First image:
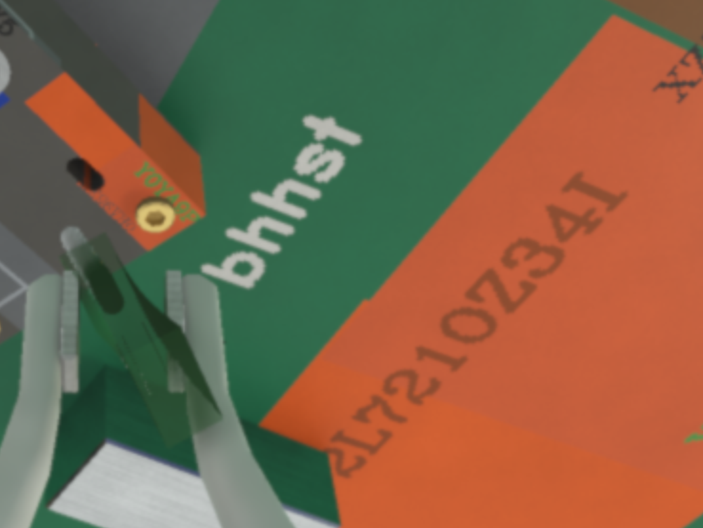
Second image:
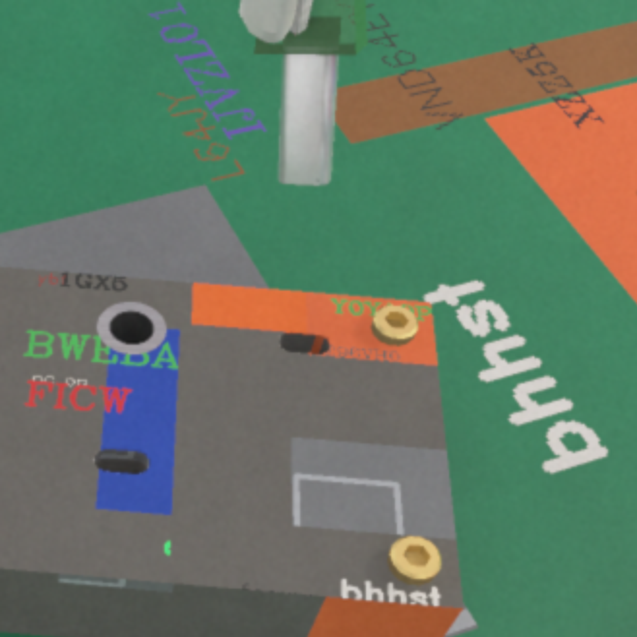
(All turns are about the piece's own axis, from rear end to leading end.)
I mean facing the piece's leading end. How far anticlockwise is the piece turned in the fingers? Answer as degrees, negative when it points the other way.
-24
